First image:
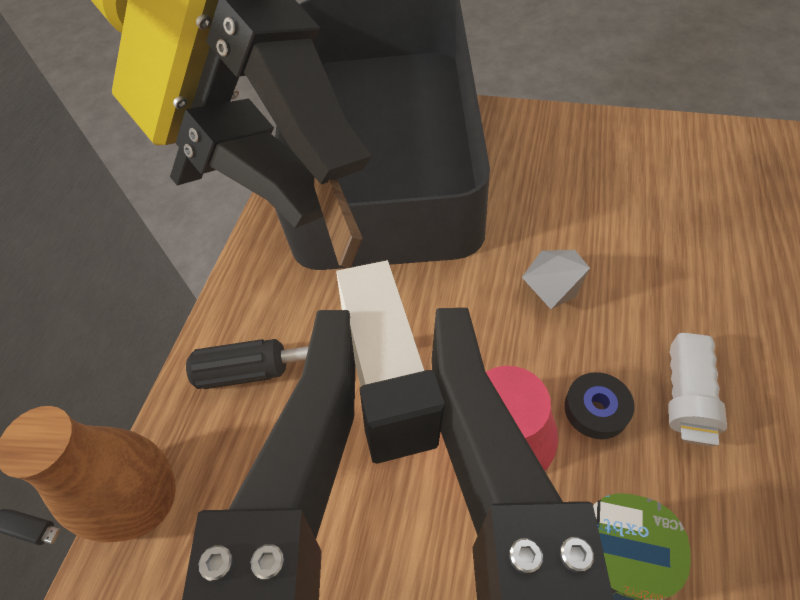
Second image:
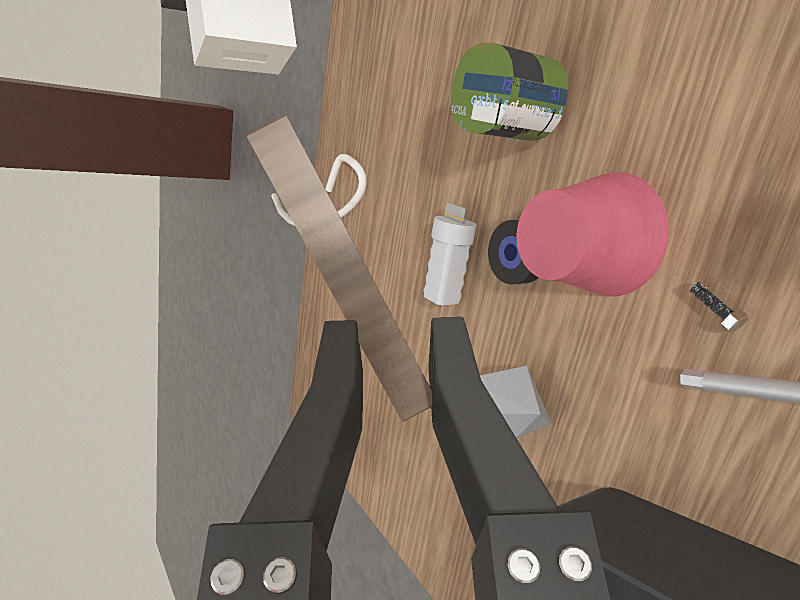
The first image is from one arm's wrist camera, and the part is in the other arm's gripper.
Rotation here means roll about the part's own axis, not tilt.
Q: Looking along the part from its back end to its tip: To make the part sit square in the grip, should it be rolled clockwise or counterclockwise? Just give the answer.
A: Counterclockwise
